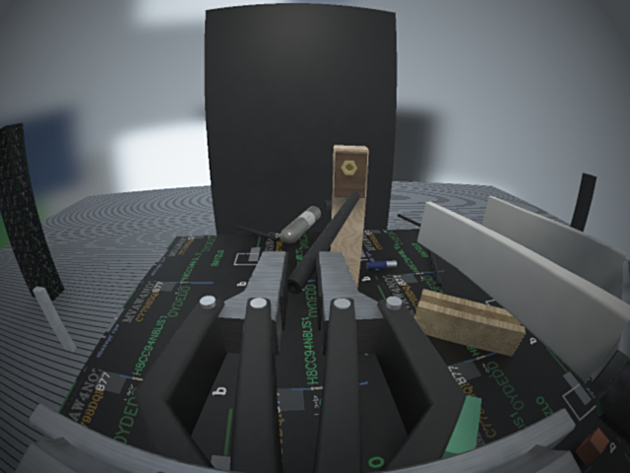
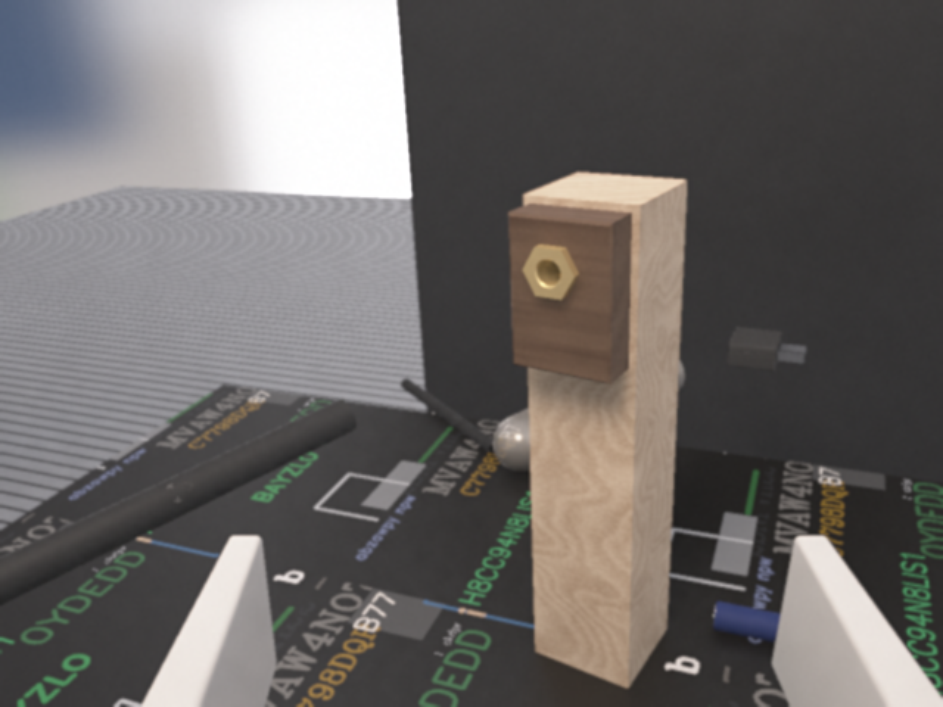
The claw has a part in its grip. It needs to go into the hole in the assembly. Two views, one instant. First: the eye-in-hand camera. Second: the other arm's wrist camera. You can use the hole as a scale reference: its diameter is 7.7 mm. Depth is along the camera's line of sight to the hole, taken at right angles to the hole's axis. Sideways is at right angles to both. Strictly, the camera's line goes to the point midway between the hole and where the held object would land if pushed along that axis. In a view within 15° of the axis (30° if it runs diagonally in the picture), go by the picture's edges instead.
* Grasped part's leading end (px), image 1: x=355, y=196
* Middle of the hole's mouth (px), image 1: x=349, y=167
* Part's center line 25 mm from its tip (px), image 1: x=346, y=209
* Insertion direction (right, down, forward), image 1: [0.13, -0.39, 0.91]
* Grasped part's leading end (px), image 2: x=345, y=415
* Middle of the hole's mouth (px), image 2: x=547, y=273
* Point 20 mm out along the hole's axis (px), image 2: x=511, y=294
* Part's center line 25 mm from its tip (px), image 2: x=236, y=467
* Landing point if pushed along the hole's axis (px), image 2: x=554, y=289
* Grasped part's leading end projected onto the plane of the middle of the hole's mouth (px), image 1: x=351, y=172
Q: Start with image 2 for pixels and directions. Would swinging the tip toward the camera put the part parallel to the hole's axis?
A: No
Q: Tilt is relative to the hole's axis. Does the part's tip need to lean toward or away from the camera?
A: It needs to lean away from the camera.
